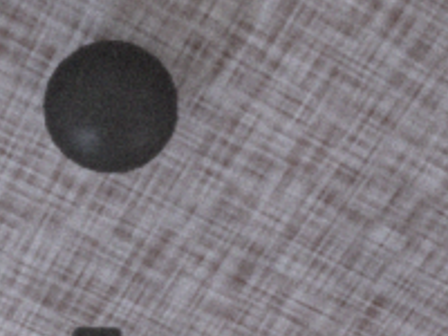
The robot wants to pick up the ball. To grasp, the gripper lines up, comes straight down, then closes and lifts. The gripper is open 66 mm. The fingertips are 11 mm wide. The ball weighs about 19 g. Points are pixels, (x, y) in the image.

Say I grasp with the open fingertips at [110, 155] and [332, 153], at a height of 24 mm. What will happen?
A finger hits the ball on the way in.
